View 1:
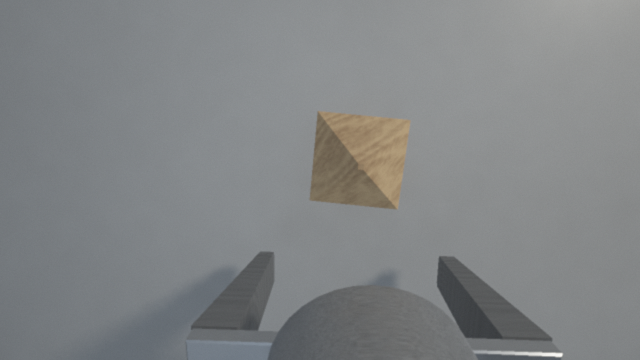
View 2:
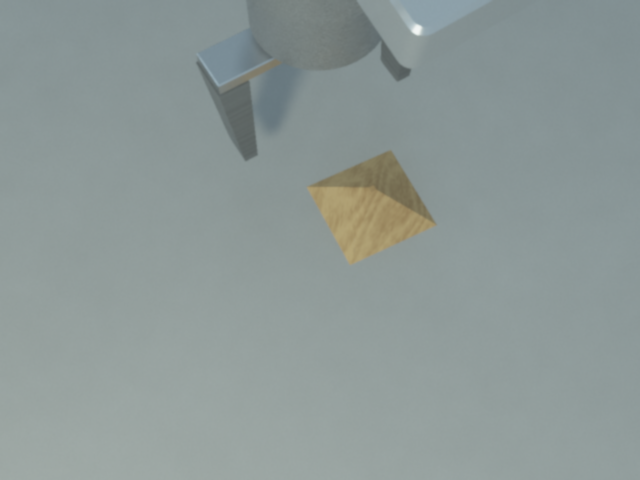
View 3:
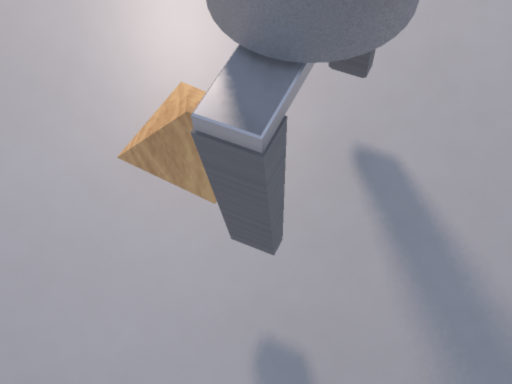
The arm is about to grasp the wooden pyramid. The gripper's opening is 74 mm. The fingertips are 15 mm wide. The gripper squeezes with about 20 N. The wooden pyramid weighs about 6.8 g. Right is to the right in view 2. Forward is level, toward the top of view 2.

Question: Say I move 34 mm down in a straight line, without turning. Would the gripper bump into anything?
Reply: Yes.
